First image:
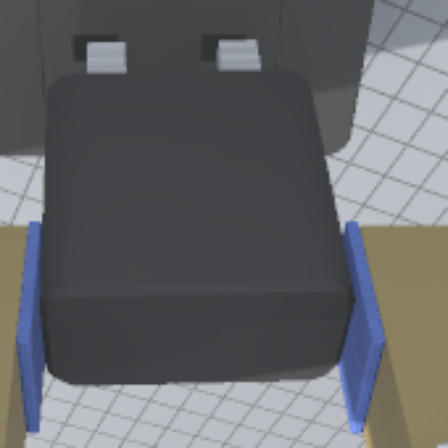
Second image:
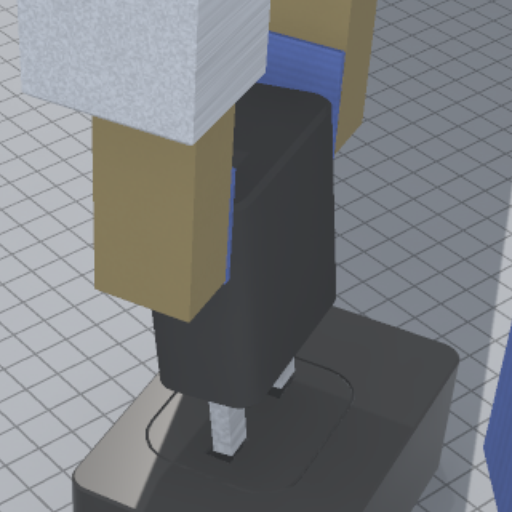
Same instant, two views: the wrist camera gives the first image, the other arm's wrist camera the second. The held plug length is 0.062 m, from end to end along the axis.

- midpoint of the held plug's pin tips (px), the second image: [255, 411]
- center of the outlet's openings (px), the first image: [159, 49]
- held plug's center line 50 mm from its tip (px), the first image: [190, 272]
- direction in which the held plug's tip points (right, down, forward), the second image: [0.11, 0.74, 0.66]

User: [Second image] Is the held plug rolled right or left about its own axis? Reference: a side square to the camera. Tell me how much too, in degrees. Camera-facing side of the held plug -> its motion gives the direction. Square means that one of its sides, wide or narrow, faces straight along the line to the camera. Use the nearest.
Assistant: left, 29°

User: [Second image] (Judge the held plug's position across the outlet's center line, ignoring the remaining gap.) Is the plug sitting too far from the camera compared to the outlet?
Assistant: No
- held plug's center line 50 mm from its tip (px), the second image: [240, 199]
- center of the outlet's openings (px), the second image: [251, 413]

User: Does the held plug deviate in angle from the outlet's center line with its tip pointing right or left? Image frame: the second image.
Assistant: right

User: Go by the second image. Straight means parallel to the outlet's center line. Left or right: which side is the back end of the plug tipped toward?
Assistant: Left
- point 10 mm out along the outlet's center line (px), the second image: [254, 376]

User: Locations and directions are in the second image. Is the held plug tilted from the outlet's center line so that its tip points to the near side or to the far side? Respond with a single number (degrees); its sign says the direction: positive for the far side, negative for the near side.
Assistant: -1
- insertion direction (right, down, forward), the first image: [0.00, -0.71, 0.71]
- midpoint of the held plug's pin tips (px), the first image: [171, 49]
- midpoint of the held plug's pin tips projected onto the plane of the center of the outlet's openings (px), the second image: [254, 421]
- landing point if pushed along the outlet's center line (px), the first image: [170, 40]
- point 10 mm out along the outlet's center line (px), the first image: [160, 81]

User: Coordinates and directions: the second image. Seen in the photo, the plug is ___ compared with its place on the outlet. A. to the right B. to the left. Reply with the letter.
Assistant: A

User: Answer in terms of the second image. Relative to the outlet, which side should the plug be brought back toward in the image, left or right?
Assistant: Left
